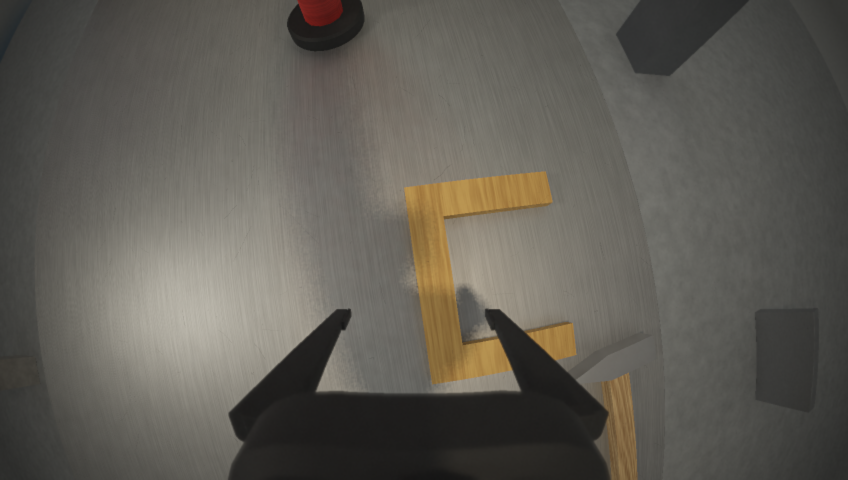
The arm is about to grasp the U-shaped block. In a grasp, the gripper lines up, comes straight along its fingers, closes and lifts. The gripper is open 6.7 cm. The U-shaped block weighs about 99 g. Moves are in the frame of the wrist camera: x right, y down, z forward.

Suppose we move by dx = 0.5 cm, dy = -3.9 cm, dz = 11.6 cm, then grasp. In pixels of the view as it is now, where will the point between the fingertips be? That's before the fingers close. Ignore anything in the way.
[426, 236]

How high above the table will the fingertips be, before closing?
1.9 cm

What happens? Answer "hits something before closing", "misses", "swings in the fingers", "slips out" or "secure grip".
misses
